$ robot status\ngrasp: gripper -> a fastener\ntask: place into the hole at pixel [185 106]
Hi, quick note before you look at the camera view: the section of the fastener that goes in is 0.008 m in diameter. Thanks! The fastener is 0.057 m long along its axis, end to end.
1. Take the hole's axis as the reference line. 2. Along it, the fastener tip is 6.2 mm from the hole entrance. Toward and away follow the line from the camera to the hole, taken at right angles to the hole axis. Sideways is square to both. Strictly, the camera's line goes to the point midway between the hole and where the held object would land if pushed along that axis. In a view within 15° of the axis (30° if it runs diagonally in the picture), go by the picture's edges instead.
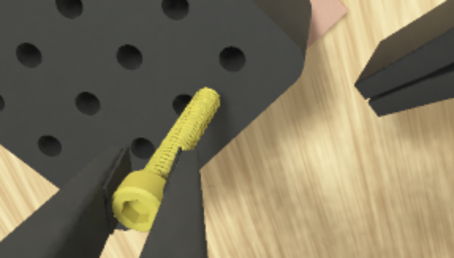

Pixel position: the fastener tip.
[208, 99]
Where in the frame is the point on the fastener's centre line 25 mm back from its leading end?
[182, 139]
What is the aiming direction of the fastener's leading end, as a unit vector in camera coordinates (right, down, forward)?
[0.16, -0.51, 0.85]
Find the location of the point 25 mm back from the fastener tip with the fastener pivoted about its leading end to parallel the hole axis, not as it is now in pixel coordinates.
[189, 136]
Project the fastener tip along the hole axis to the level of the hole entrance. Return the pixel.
[212, 91]
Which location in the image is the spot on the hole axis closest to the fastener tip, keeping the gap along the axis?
[180, 114]
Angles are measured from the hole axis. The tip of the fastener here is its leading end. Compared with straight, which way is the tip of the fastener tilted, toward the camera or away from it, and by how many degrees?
Toward the camera, 5°
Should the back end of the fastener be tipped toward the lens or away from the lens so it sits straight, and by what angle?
Toward the lens, 5°
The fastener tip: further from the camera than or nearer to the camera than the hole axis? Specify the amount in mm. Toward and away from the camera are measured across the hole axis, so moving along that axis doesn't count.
9.1 mm nearer
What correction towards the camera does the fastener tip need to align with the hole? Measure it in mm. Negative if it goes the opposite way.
-9.1
